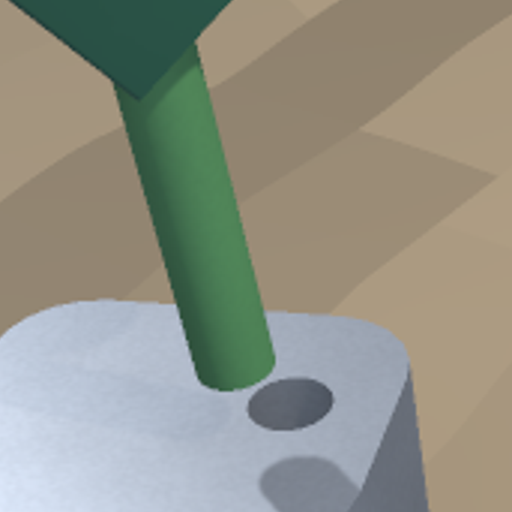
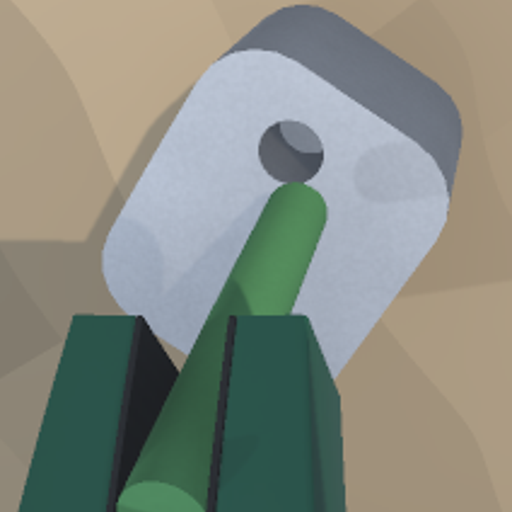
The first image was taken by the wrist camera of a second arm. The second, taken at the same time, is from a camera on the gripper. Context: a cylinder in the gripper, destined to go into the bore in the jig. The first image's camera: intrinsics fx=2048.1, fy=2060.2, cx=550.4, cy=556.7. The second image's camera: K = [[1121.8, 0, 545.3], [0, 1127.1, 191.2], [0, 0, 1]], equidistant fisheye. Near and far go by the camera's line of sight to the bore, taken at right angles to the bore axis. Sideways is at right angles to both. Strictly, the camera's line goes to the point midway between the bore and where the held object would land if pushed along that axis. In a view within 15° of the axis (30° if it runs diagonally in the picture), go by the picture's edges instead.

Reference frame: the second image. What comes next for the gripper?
Swing the cylinder's rear end 2.7° toward the camera, pivoting on its tip. Shift the cylinder 4.3 mm left and 3.0 mm toward the camera. Then guide it straight in.
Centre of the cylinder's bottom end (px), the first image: x=236, y=365
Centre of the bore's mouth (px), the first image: x=290, y=403
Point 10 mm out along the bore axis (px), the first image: x=275, y=318
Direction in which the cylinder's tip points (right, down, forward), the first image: [0.11, 0.73, 0.68]
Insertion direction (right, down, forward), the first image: [0.06, 0.75, 0.66]
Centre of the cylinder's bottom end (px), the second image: x=297, y=211
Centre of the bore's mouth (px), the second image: x=290, y=152
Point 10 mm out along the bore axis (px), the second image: x=273, y=179
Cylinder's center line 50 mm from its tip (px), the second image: x=185, y=465
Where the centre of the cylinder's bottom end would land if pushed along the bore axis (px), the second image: x=308, y=189
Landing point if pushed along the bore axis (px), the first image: x=248, y=430
